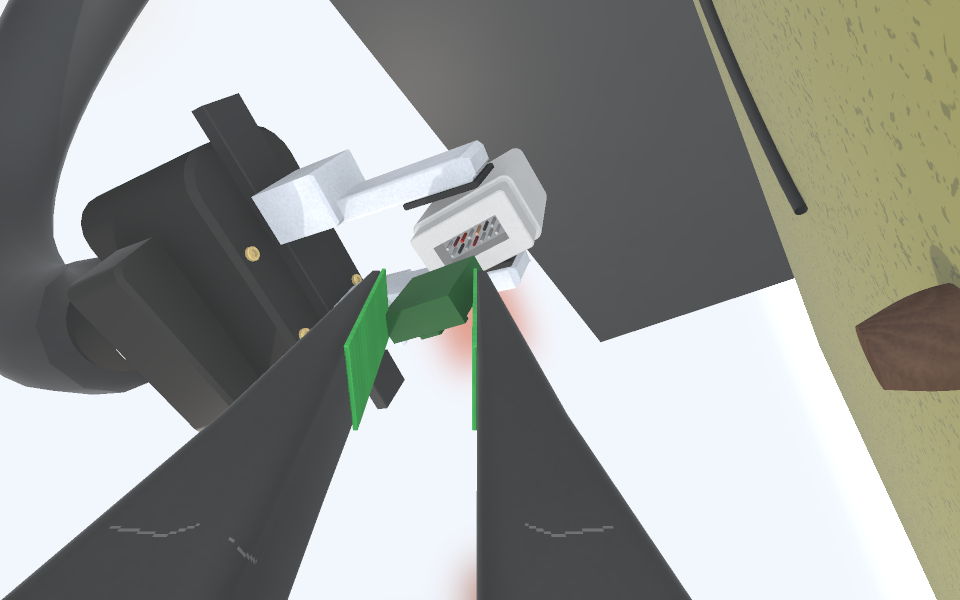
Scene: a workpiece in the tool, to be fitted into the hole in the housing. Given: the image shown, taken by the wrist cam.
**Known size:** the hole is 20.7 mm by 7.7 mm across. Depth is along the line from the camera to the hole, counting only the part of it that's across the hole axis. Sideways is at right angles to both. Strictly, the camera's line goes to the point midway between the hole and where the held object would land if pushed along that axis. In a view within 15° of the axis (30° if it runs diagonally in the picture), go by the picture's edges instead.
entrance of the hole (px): [470, 243]
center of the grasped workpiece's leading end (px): [449, 278]
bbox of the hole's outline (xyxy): [433, 214, 509, 270]
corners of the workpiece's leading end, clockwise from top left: [412, 277], [474, 254], [488, 279], [427, 299]
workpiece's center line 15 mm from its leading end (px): [426, 310]
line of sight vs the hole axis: 24.7°
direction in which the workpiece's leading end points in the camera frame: [0.33, -0.55, 0.77]
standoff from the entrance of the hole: 13.8 mm
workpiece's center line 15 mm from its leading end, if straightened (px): [436, 306]
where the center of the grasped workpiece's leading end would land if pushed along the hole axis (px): [459, 256]
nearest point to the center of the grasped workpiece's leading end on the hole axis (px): [461, 264]
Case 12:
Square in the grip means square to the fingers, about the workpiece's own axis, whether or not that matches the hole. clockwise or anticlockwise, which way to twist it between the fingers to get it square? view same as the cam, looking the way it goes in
clockwise
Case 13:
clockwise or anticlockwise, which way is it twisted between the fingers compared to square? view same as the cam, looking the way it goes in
anticlockwise
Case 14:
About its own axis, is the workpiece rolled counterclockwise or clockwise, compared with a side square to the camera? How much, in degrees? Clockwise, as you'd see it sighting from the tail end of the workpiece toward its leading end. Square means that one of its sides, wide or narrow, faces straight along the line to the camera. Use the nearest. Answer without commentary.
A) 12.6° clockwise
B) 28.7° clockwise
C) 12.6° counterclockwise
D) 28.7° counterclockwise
B
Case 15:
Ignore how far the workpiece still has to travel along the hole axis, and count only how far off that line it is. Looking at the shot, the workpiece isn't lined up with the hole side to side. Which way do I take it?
Right
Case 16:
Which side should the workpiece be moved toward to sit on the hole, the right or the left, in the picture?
right
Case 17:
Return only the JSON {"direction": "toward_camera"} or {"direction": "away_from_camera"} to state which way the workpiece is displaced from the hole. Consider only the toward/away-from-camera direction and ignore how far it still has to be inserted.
{"direction": "away_from_camera"}
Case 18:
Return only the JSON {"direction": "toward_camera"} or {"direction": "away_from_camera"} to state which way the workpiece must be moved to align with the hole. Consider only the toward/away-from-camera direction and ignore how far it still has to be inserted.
{"direction": "toward_camera"}
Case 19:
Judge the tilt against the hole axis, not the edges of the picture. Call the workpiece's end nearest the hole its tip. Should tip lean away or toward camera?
away
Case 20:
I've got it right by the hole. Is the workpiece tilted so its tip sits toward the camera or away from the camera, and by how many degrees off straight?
Tip toward the camera, 9.9°
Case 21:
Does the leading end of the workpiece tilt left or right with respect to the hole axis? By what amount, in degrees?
right, 6.7°
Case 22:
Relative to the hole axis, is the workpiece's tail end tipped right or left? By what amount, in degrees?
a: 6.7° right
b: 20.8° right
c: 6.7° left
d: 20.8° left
c
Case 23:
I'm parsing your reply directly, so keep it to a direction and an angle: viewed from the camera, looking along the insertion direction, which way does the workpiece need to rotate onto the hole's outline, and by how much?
counterclockwise 3.1°
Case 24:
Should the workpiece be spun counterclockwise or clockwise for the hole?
Counterclockwise
